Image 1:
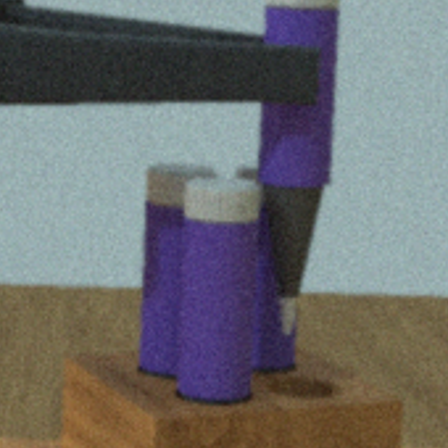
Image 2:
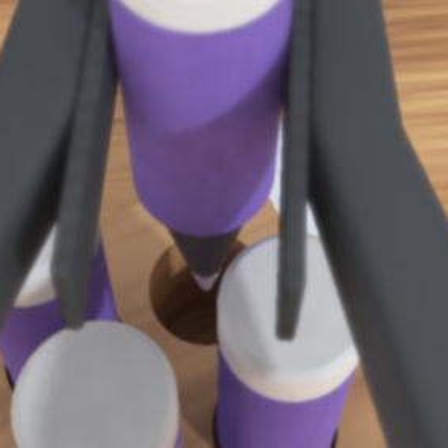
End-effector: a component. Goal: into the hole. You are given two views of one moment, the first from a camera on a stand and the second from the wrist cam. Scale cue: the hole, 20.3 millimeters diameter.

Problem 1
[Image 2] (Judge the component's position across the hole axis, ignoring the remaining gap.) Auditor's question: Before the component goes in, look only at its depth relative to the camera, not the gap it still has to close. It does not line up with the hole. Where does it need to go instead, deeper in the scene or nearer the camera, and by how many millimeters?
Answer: Deeper in the scene, 5.2 mm

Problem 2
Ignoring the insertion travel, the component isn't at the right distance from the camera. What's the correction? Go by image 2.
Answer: Move it farther from the camera.
